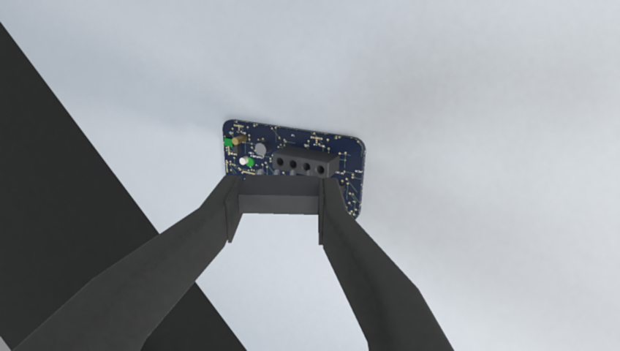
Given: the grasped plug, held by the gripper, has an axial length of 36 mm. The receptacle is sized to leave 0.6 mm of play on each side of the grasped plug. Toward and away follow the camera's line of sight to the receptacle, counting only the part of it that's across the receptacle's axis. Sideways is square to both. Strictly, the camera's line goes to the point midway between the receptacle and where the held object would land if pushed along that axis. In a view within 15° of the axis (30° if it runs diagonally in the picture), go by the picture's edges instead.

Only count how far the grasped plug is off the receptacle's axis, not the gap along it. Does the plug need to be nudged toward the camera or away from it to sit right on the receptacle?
Toward it
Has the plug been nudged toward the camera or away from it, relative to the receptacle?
Away from it
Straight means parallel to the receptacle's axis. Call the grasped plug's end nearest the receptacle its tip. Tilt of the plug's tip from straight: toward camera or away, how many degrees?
Away, 20.4°
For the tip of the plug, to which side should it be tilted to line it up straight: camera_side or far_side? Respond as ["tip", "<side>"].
["tip", "camera_side"]
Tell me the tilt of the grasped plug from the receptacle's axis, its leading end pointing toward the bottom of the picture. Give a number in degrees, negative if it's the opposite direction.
-15.8
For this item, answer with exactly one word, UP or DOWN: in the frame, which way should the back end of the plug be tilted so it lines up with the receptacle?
UP
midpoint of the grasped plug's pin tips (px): [285, 172]
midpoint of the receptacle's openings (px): [299, 165]
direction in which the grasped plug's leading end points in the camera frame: [0.01, -0.38, 0.93]
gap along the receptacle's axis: 11.0 mm
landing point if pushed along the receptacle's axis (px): [295, 165]
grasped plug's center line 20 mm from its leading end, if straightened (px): [263, 186]
